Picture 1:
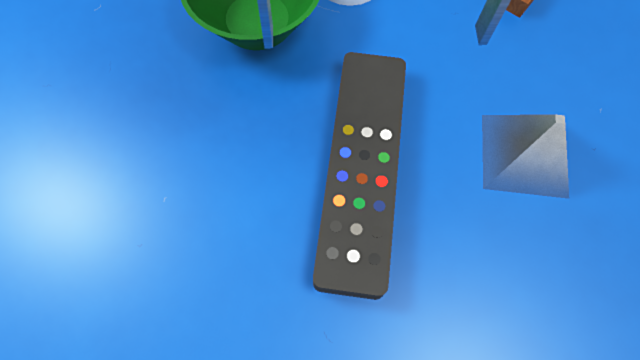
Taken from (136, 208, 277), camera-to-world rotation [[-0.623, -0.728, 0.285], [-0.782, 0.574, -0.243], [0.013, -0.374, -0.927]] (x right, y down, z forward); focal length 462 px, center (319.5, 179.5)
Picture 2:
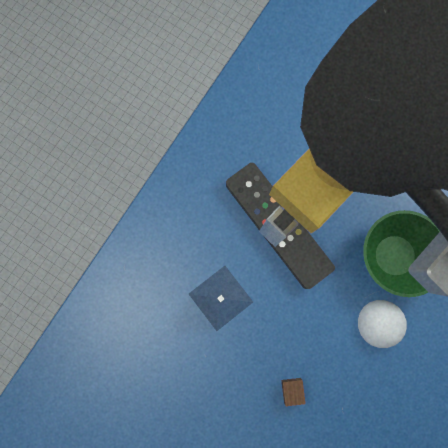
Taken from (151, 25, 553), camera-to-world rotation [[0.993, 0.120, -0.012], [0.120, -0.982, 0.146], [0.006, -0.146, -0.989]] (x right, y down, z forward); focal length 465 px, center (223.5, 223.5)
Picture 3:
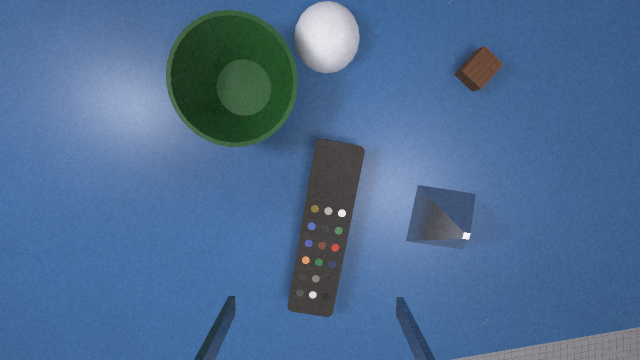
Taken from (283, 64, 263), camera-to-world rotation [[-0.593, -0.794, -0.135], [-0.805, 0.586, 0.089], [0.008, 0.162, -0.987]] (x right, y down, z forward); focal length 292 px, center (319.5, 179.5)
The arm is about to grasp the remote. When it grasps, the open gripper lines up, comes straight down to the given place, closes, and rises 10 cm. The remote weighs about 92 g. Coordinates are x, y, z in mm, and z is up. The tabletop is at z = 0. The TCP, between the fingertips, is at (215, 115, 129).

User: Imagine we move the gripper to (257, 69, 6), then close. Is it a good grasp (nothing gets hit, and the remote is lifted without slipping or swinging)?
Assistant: Yes

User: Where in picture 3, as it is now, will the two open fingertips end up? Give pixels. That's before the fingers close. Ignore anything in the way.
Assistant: (284, 158) and (375, 159)

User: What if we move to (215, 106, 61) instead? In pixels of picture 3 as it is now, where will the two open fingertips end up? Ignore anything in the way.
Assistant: (271, 242) and (380, 243)

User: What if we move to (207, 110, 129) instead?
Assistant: (253, 309) and (413, 310)

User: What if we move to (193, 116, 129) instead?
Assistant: (262, 337) and (419, 337)

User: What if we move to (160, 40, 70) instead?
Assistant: (391, 253) and (505, 254)
